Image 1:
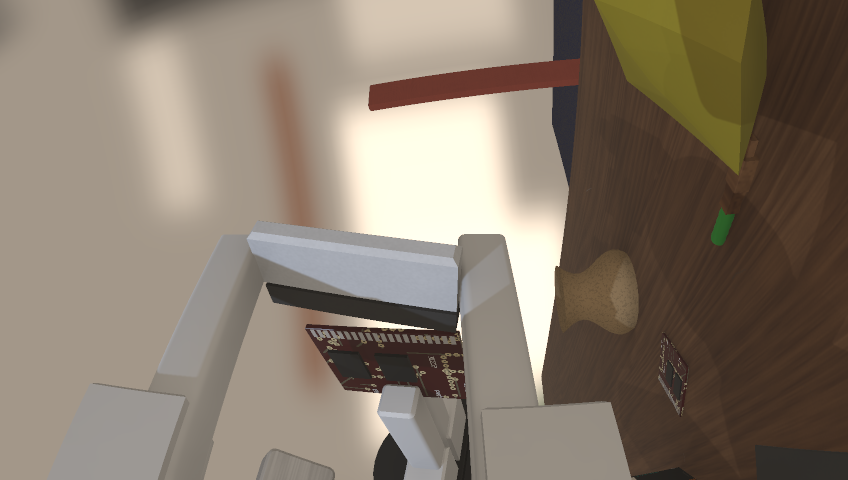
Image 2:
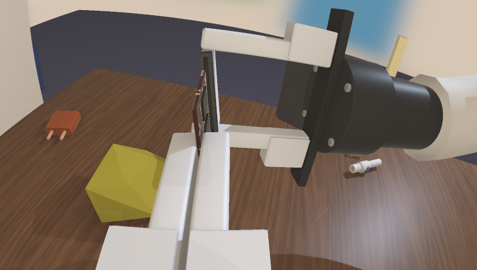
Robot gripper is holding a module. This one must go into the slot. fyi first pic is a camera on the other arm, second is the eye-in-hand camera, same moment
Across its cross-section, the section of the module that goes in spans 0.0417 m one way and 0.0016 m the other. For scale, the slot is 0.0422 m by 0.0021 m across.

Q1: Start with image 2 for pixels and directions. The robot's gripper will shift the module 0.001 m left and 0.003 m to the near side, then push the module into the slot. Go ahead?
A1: Not yet. Tilt the module's back end 3.2 degrees left and 8.8 degrees to the near side, pivoting on its leading end. Then make that move, and slide it straight in.
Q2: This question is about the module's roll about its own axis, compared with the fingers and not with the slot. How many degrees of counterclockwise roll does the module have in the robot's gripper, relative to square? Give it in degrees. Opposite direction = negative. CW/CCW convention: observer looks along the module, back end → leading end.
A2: 0.0
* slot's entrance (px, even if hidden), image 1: (362, 308)
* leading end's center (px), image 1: (377, 329)
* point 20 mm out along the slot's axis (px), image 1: (372, 351)
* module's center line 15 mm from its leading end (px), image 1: (392, 360)
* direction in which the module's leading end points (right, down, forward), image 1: [-0.19, -0.71, -0.68]
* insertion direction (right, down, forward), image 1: [-0.03, -0.70, -0.72]
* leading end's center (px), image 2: (207, 108)
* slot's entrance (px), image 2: (208, 96)
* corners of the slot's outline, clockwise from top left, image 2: (203, 57), (207, 57), (214, 132), (210, 132)
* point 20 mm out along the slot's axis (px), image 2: (204, 111)
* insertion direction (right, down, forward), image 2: [0.00, -0.47, 0.89]
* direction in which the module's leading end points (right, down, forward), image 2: [-0.01, -0.60, 0.80]
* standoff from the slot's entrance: 0.009 m
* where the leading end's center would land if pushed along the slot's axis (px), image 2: (208, 101)
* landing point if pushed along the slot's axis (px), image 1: (373, 309)
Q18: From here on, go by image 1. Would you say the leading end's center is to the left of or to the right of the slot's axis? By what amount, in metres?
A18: 0.003 m right
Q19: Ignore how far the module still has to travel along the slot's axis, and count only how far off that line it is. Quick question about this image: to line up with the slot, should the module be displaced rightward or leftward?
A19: It should be displaced leftward.
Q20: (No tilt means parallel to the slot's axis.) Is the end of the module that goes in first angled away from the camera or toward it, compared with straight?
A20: away
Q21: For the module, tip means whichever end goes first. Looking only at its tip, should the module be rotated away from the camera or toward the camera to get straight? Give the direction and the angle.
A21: Toward the camera, 4.0°
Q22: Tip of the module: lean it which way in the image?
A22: Right
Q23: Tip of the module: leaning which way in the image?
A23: Left
